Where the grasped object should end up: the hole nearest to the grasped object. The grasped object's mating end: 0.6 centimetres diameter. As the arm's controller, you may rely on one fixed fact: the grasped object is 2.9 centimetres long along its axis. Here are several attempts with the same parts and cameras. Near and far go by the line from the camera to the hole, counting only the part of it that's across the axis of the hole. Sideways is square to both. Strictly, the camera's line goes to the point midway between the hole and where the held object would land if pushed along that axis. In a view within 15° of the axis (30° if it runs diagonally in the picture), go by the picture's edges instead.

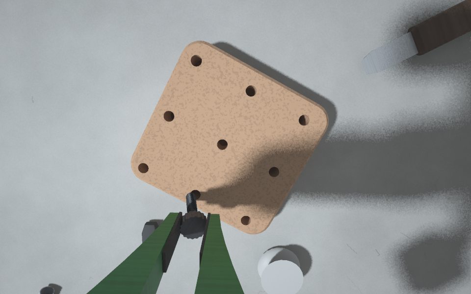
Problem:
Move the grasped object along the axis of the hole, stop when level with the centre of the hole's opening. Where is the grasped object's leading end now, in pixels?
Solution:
[191, 195]

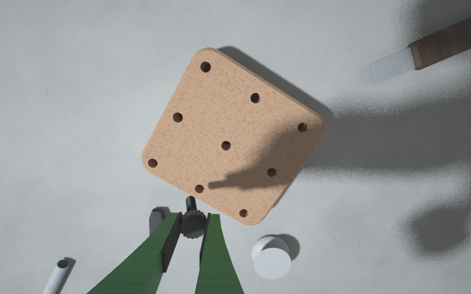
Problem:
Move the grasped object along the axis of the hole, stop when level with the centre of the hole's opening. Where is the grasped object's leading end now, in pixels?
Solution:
[194, 188]

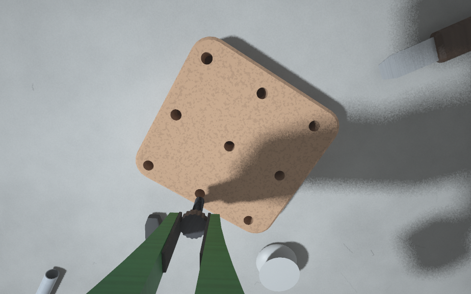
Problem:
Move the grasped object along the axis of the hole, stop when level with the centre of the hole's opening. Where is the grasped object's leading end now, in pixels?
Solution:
[200, 200]

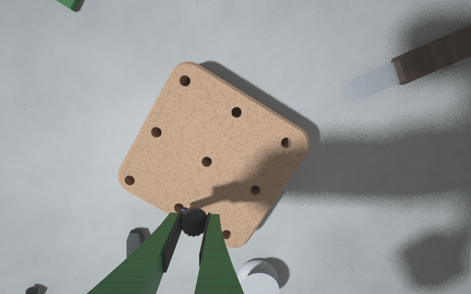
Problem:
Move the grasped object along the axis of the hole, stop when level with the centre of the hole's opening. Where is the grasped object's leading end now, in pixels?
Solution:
[186, 207]
